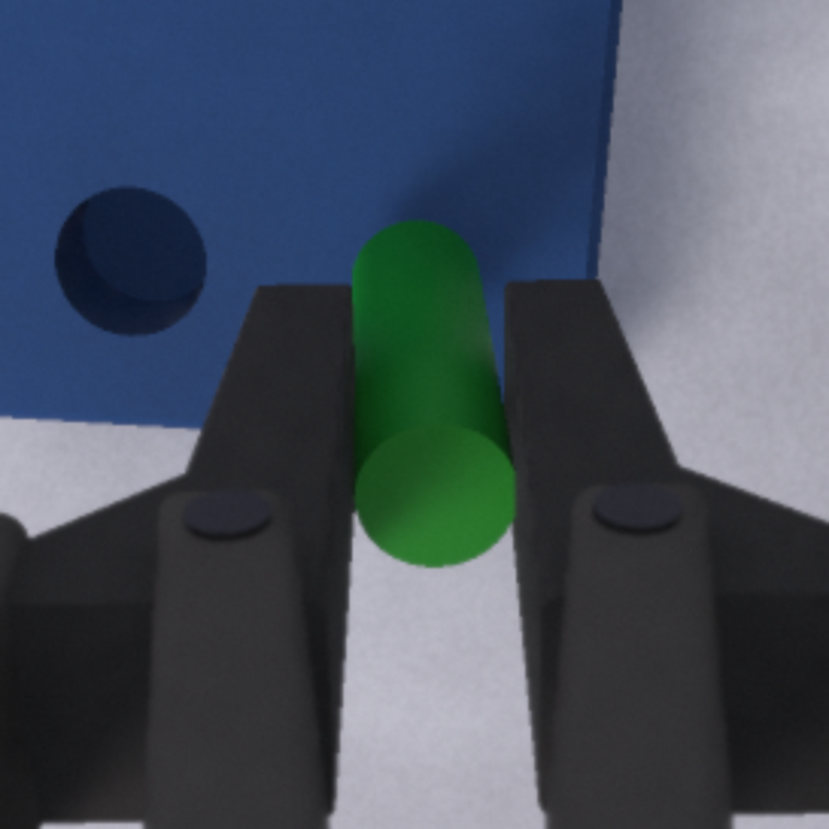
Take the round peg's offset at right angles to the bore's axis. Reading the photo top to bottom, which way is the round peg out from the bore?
Toward the bottom
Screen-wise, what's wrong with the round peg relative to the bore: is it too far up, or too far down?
It's too far down on the screen.
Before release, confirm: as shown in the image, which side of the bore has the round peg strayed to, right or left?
Right
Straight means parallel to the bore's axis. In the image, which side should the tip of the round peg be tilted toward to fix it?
Right
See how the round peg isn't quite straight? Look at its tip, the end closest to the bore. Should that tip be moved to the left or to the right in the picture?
Right
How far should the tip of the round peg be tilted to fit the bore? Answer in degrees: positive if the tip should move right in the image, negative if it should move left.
+2.5°
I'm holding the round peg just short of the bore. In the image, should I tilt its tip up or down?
Down
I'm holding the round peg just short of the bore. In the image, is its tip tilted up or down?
Up
